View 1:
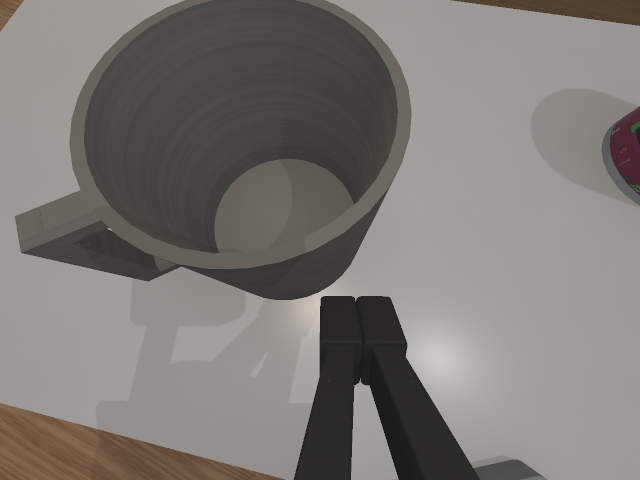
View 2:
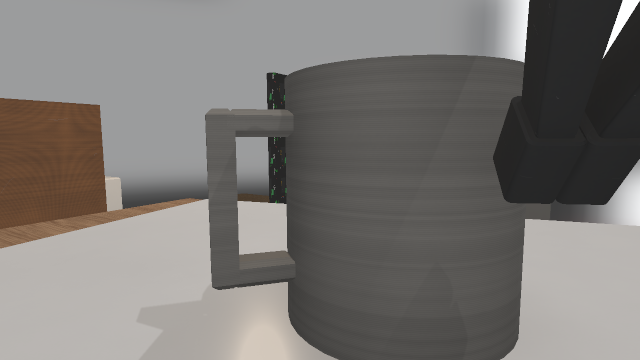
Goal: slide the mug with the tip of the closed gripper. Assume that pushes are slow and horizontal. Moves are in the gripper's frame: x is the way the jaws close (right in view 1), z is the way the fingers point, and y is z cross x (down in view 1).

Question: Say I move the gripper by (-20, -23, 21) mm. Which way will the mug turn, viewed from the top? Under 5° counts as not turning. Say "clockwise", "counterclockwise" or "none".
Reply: none

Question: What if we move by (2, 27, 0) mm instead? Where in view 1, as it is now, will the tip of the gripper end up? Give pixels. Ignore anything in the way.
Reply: (355, 376)

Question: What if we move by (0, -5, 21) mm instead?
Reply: (349, 268)
